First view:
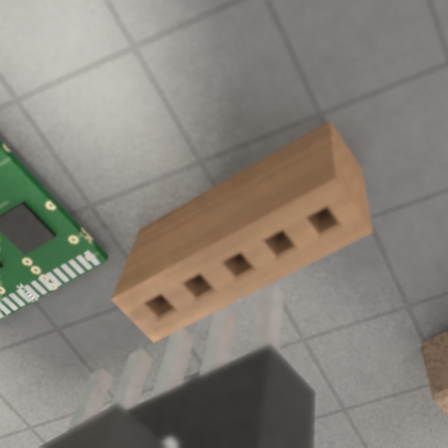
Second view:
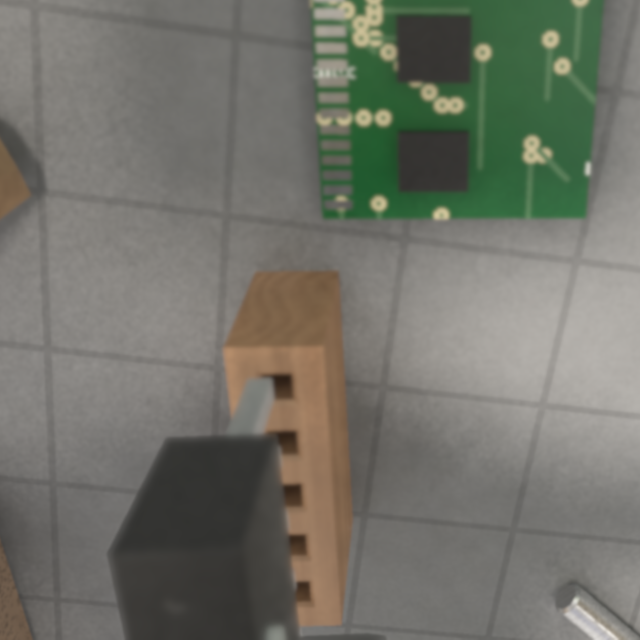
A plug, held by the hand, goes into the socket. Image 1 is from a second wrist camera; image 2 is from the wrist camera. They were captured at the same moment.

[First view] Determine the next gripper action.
Tilt the plug's back end 2° right and 2° toward the camera, pivoting on its leading end. Move the plug 6 mm right and 4 mm toward the camera. Then slide it straight in.
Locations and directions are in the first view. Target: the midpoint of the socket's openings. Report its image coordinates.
[237, 266]
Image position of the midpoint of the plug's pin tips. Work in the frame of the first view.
[182, 336]
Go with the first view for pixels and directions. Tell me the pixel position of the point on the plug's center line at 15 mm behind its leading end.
[156, 425]
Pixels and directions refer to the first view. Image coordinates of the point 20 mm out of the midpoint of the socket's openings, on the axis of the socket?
[223, 361]
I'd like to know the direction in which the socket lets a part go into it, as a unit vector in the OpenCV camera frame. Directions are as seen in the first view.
[0.01, -0.47, 0.88]
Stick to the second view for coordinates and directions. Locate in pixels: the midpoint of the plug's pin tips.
[276, 518]
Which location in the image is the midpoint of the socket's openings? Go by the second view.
[287, 498]
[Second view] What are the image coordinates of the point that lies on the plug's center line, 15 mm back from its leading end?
[249, 626]
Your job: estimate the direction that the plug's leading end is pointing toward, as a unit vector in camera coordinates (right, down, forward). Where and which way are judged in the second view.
[-0.03, -0.35, 0.94]
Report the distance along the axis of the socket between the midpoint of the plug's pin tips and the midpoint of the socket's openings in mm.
12 mm
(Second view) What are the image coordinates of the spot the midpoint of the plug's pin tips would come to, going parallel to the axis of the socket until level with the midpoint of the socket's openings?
[292, 448]
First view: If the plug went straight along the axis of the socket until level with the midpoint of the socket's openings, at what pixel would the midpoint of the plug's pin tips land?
[195, 281]
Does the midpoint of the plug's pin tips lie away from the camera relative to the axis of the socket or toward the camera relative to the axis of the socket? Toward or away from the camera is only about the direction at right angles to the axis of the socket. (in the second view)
Toward
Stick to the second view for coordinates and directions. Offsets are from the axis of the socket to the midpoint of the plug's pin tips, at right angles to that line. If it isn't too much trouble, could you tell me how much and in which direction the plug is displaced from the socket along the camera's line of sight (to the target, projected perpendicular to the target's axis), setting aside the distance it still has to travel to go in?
8 mm toward the camera
